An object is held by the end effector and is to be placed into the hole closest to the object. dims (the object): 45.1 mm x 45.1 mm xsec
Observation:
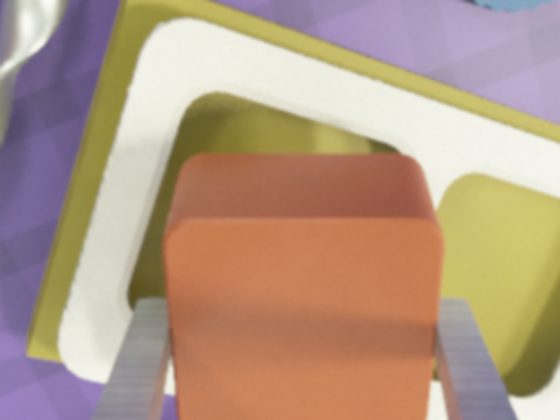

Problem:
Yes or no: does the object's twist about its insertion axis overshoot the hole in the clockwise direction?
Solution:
No
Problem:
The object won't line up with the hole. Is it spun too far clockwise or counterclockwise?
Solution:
It's spun 22° too far counterclockwise.
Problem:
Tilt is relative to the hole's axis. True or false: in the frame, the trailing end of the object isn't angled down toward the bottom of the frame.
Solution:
False
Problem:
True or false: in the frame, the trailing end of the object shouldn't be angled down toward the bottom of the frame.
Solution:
True
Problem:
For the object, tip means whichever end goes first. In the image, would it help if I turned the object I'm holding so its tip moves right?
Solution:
No
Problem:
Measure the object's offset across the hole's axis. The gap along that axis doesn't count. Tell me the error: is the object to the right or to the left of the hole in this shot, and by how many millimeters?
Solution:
To the right, 4 millimeters
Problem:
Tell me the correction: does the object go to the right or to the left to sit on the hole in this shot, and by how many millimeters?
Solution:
To the left, 4 millimeters
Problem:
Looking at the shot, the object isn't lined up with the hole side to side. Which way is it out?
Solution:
Right
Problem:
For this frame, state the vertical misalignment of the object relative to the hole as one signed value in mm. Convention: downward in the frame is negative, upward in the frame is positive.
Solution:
-2 mm
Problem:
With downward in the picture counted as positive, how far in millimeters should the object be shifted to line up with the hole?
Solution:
-2 mm
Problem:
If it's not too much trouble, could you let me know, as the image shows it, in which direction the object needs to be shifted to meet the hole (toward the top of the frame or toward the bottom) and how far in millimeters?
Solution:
Toward the top of the frame, 2 mm
